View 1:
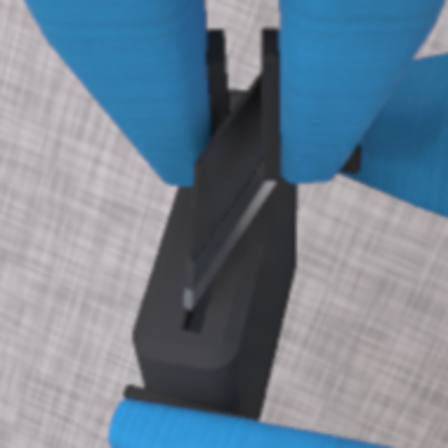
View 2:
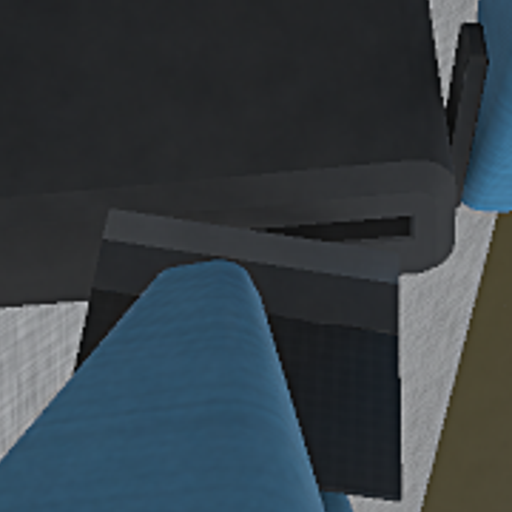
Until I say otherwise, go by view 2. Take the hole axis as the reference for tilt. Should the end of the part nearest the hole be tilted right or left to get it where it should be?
left

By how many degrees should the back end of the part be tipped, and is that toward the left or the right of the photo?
4°, toward the right.

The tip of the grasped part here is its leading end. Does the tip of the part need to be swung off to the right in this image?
No.

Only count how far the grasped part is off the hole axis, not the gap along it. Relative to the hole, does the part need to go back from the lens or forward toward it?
Back from the lens, 2 mm.

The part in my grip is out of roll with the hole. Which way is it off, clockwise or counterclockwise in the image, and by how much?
Clockwise, by 14°.

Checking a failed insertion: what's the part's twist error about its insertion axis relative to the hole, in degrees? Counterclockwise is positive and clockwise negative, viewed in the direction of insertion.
-14°

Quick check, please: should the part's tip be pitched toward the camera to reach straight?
Yes

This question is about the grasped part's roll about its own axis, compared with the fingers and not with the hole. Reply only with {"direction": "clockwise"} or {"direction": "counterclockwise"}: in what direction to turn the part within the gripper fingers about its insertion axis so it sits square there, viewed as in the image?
{"direction": "counterclockwise"}

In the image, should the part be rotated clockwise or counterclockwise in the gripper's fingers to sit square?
counterclockwise
